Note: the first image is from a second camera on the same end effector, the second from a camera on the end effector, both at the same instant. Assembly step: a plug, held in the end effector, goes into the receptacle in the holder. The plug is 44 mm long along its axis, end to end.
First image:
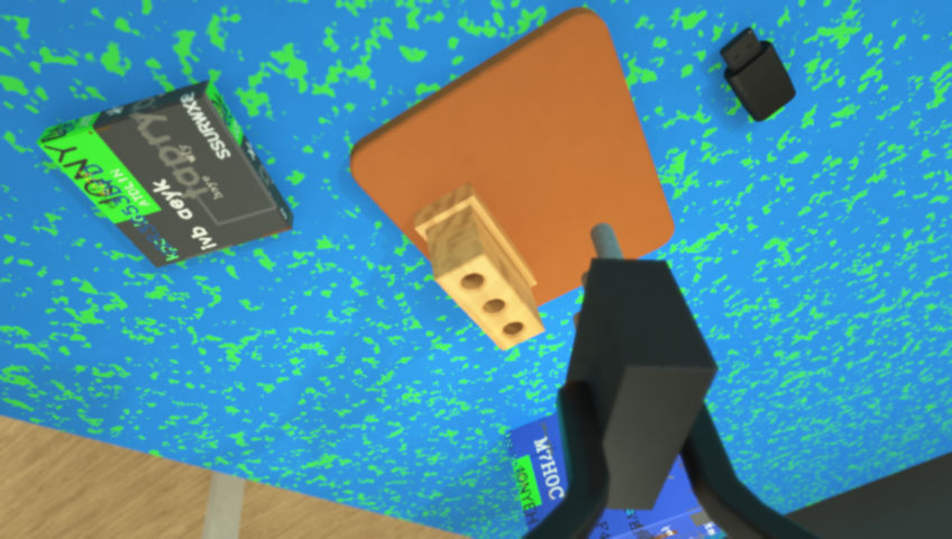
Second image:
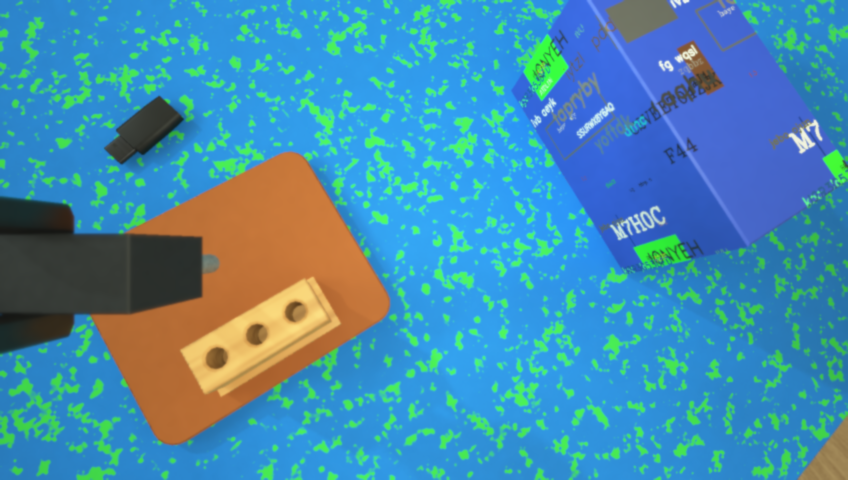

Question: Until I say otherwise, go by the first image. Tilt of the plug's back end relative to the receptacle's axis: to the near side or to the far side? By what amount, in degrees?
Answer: Near side, 11 degrees

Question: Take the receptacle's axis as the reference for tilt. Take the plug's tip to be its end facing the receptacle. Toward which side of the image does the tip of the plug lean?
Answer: Right

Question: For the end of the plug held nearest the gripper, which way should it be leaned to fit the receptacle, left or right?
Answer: right

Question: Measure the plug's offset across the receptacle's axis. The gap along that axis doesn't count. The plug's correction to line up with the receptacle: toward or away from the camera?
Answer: Away

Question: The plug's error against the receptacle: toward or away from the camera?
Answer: Toward

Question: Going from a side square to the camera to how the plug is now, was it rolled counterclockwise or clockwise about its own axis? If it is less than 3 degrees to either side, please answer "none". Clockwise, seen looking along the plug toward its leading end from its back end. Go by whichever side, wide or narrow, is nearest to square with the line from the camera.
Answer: Clockwise

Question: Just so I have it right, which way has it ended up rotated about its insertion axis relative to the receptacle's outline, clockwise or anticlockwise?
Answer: Clockwise

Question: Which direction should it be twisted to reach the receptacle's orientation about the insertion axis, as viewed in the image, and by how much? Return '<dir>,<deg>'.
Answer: counterclockwise,31
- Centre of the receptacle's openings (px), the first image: (494, 308)
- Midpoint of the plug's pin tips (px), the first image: (591, 277)
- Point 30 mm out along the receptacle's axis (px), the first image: (522, 408)
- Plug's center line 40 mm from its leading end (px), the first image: (634, 429)
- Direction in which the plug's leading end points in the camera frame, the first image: [0.01, -0.61, 0.79]
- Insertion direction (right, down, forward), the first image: [-0.18, -0.71, 0.69]
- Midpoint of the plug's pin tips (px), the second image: (163, 263)
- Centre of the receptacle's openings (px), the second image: (256, 334)
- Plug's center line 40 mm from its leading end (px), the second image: (32, 272)
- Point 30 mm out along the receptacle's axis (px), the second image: (227, 334)
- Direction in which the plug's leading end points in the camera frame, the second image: [0.00, 0.00, 1.00]
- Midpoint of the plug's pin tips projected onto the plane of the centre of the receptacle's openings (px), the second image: (180, 270)
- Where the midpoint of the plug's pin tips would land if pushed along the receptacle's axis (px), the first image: (574, 241)
